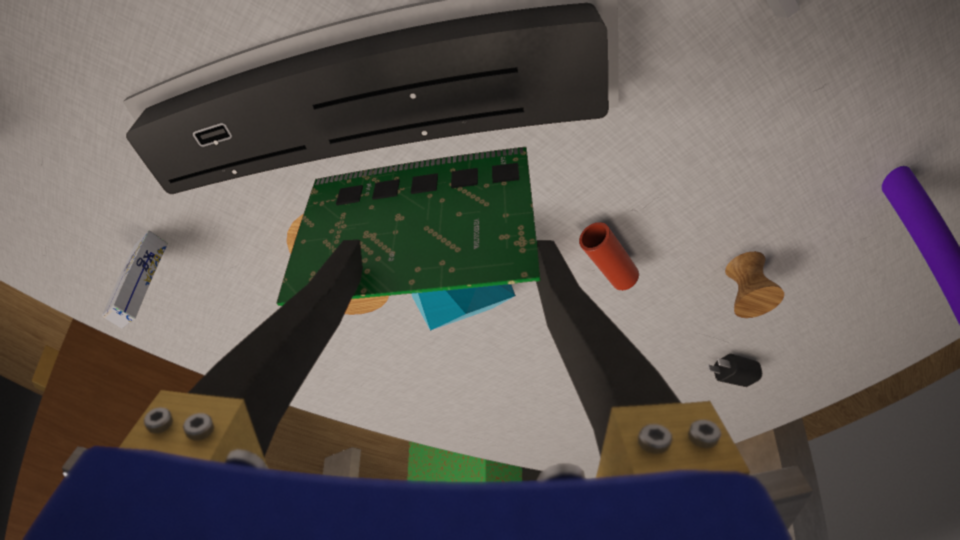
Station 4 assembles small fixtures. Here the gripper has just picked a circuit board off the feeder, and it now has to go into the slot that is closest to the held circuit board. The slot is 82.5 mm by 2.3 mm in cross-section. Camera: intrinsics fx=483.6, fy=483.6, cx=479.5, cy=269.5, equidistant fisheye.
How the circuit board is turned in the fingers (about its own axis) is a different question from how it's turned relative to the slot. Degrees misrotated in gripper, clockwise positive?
-10°

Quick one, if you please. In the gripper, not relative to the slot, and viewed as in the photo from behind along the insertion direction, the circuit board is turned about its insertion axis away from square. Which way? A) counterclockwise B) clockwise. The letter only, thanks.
A
